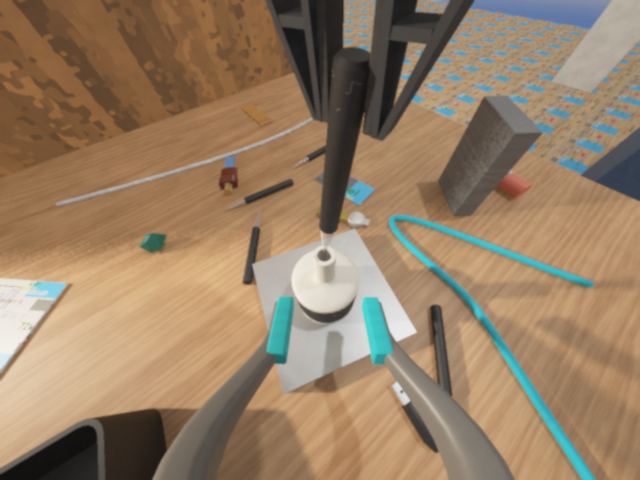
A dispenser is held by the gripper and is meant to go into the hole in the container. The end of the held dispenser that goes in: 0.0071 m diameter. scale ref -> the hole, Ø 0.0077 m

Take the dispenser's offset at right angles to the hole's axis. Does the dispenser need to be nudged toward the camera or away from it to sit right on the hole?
Toward it

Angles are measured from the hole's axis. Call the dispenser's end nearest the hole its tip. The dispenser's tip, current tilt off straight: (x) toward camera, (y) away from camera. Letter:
y

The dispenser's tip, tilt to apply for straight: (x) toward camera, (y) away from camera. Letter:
x

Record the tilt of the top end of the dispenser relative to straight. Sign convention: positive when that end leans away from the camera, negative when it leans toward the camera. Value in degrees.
-4°

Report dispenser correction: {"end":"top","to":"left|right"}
{"end":"top","to":"left"}

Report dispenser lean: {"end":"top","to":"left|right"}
{"end":"top","to":"right"}

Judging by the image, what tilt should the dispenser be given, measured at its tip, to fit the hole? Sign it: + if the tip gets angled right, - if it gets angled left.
5°
